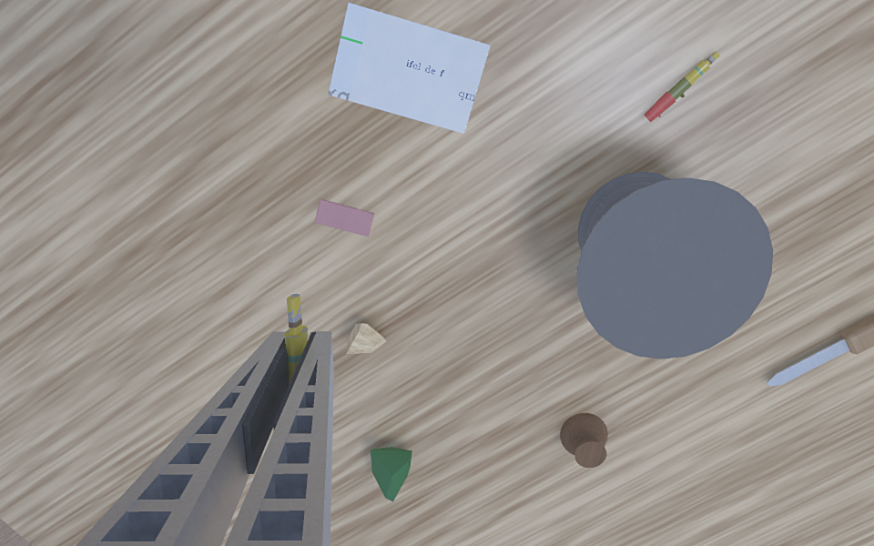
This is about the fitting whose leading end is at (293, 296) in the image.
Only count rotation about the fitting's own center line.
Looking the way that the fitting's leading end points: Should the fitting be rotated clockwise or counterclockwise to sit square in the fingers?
clockwise
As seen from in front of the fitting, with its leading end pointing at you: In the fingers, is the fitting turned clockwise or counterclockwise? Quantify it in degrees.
19° clockwise
